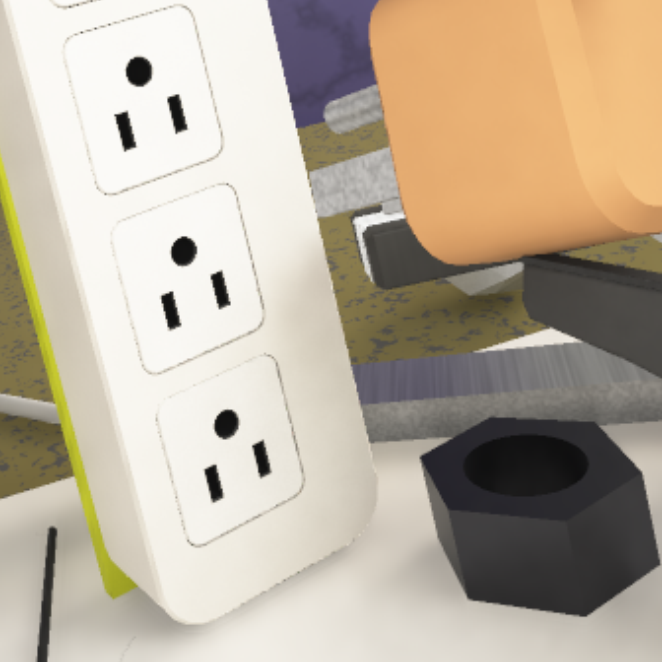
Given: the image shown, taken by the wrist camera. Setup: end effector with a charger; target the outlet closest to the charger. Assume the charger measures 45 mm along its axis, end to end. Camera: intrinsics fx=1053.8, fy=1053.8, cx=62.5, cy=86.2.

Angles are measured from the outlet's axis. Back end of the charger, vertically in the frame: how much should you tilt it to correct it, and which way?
17°, down

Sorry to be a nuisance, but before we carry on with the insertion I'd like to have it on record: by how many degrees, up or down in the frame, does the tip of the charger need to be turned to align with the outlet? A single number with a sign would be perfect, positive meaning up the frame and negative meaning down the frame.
+17°

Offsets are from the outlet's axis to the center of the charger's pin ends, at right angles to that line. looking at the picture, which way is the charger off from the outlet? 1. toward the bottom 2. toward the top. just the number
1

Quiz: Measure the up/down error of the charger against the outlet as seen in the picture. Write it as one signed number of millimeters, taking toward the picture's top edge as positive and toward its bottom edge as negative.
-8 mm

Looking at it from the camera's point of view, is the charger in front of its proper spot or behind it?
front

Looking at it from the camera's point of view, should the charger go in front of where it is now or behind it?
behind

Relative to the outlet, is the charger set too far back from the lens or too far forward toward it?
Too far forward toward the lens, 7 mm.

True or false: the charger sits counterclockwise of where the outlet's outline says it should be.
False.

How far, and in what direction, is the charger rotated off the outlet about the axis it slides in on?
16 degrees clockwise

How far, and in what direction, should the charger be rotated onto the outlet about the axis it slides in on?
16 degrees counterclockwise

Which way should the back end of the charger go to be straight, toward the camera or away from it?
Toward the camera, by 6°.
